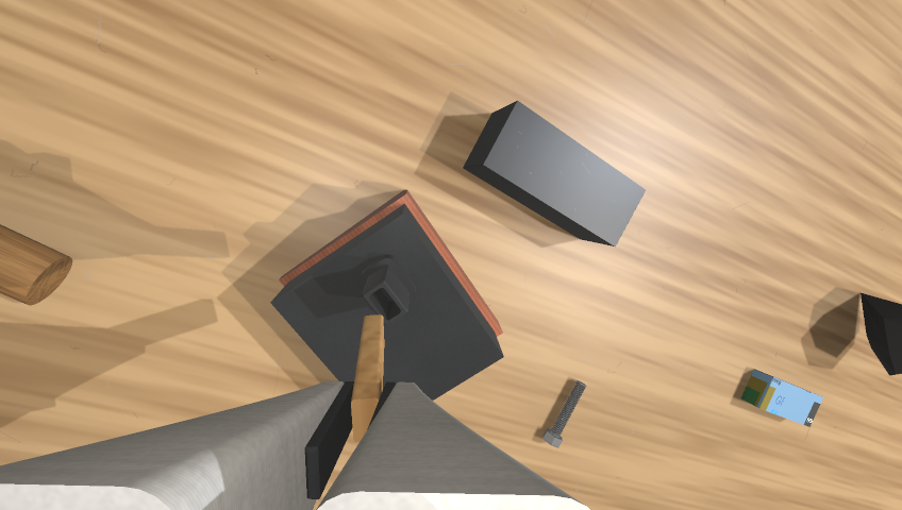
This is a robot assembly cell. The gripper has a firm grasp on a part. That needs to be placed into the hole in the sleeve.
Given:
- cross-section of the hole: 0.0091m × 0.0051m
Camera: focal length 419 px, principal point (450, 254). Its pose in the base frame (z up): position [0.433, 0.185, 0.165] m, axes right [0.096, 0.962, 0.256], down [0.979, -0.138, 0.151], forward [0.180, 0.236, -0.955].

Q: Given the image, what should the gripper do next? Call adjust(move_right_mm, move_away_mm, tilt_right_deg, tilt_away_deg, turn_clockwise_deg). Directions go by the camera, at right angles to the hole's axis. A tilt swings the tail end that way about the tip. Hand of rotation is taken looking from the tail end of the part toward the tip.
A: adjust(1.2, -2.5, -4, 0, -34)
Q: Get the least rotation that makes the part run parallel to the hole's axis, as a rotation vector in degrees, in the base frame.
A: [3, -1, -1]
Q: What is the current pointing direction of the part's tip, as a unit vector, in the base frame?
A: [-0.12, 0.14, -0.98]
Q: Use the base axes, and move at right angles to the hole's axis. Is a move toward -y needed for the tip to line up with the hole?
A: no
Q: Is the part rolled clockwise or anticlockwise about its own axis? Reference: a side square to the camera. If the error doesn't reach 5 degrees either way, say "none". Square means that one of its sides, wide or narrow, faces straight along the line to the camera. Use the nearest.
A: anticlockwise
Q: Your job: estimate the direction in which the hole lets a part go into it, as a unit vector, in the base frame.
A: [-0.11, 0.20, -0.97]
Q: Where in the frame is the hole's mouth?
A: (385, 304)
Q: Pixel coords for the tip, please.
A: (374, 331)
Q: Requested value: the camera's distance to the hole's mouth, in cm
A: 11.7 cm
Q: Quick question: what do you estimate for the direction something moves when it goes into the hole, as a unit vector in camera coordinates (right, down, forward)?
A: [-0.07, -0.28, 0.96]
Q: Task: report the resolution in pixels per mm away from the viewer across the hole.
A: 3.4
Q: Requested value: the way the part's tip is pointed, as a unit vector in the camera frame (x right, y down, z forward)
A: [-0.13, -0.29, 0.95]
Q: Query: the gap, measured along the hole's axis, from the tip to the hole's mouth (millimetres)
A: 12 mm
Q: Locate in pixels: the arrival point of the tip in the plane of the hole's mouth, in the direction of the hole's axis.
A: (378, 311)
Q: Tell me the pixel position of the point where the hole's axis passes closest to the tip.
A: (381, 323)
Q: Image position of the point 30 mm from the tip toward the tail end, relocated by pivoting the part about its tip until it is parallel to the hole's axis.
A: (356, 406)
